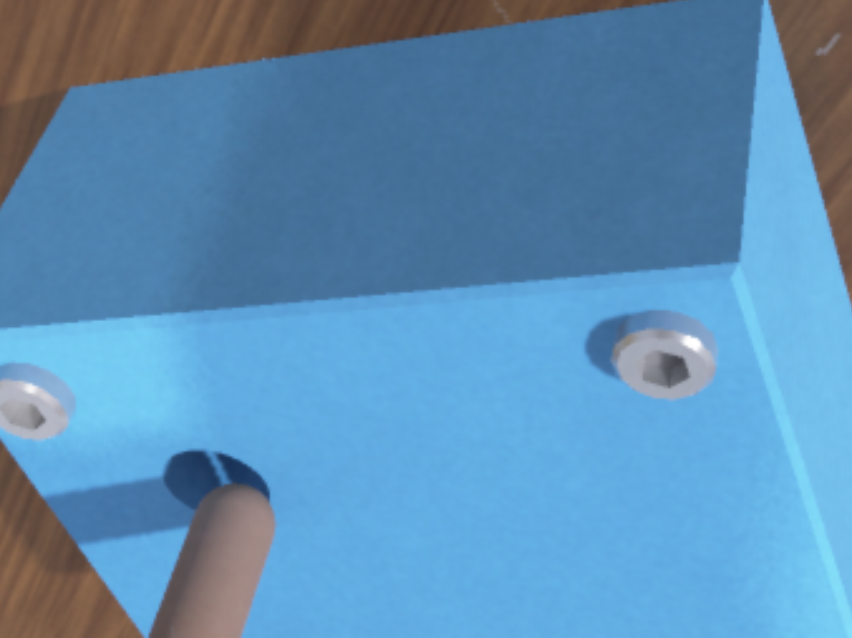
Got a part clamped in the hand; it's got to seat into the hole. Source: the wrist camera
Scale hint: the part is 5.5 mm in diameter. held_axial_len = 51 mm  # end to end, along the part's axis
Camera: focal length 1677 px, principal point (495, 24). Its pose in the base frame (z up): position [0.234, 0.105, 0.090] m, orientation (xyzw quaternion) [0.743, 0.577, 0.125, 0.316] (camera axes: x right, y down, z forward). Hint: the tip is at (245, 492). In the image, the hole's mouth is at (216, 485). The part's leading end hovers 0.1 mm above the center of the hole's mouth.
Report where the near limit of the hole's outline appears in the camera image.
(226, 455)
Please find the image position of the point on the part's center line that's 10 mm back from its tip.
(199, 625)
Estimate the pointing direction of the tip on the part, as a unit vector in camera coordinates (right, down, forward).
[0.18, -0.61, 0.77]
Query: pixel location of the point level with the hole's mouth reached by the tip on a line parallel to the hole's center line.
(246, 490)
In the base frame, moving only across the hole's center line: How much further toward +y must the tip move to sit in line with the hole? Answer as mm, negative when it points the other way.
-2
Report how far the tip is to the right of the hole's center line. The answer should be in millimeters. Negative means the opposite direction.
2
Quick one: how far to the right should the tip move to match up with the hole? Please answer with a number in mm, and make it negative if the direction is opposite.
-2
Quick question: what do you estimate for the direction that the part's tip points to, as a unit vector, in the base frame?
[0.00, 0.00, -1.00]
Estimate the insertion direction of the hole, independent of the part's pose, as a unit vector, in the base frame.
[0.00, 0.00, -1.00]
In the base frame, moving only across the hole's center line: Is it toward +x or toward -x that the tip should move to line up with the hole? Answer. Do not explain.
-x
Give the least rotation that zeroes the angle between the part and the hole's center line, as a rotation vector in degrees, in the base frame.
[0, 0, 0]
